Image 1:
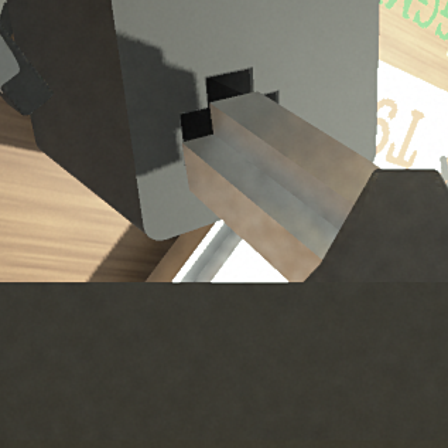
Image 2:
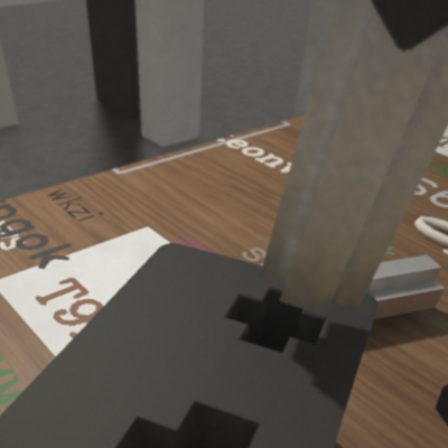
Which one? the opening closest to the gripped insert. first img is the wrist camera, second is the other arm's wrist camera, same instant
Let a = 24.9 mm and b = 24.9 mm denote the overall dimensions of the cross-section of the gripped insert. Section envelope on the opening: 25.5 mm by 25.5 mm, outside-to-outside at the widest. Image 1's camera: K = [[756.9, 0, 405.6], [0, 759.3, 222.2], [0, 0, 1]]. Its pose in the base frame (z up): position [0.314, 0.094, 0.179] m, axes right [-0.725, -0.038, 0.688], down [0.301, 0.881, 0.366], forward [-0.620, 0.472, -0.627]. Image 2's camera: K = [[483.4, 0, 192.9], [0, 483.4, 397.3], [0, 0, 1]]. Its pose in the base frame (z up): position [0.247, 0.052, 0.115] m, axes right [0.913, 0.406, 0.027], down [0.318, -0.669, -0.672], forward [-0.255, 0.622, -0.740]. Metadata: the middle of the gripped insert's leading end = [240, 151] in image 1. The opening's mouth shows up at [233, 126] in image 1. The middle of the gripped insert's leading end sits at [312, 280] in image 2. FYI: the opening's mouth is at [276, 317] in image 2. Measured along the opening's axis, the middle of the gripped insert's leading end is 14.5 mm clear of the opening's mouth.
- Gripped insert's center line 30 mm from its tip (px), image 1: [312, 206]
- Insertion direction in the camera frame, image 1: [-0.69, -0.37, 0.63]
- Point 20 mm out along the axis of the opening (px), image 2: [288, 253]
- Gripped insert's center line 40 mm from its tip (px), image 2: [379, 104]
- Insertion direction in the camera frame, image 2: [-0.03, 0.67, 0.74]
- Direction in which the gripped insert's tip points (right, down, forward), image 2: [-0.13, 0.65, 0.75]
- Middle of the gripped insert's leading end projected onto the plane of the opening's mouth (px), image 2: [301, 326]
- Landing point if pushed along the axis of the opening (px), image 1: [205, 131]

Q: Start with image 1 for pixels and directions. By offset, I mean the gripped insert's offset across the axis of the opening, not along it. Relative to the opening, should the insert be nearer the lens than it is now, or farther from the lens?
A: Farther

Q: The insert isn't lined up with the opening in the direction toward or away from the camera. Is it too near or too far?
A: Too near

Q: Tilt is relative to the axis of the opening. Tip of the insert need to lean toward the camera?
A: Yes

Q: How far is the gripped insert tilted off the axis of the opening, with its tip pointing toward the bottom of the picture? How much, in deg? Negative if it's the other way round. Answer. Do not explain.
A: -4

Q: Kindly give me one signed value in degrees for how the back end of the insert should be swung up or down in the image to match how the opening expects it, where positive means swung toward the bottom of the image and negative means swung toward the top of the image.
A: -4°
